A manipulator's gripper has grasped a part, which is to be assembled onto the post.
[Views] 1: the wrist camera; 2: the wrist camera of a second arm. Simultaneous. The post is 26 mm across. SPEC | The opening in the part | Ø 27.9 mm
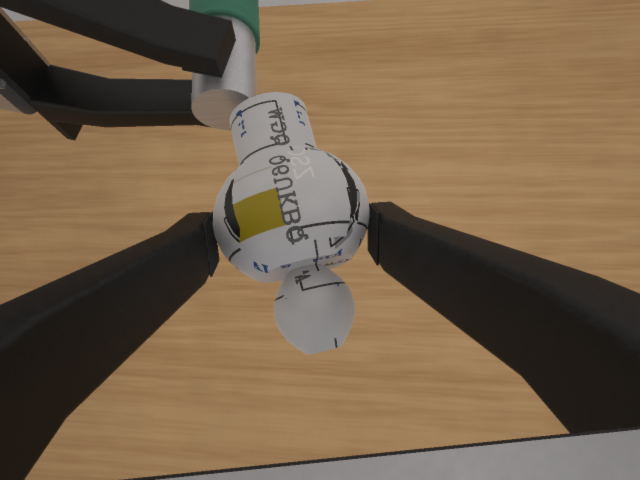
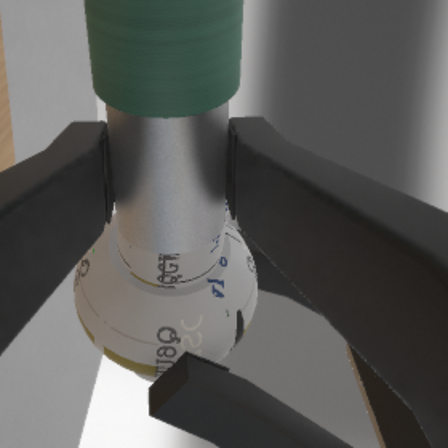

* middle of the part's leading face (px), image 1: (268, 116)
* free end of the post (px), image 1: (225, 111)
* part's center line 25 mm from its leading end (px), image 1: (281, 173)
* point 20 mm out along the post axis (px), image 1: (225, 154)
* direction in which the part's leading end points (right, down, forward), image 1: [-0.24, -0.94, 0.23]
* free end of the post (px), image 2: (171, 216)
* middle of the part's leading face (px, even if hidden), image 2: (175, 189)
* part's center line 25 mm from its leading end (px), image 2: (169, 247)
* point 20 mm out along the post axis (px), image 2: (173, 276)
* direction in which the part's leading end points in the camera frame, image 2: [0.09, -0.72, -0.69]
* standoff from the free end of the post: 4.8 mm
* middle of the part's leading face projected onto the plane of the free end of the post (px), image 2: (174, 174)
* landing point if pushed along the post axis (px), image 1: (267, 106)
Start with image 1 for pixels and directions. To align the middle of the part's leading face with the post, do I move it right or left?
left
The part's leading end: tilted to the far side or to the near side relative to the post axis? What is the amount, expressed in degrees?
near side, 3.0°
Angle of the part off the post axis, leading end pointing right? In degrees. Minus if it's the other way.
-9.9
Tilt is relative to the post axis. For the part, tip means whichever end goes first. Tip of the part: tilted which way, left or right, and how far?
9.9° to the left
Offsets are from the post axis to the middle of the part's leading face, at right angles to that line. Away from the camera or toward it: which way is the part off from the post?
toward
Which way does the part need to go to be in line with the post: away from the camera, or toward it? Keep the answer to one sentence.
It needs to go away from the camera.
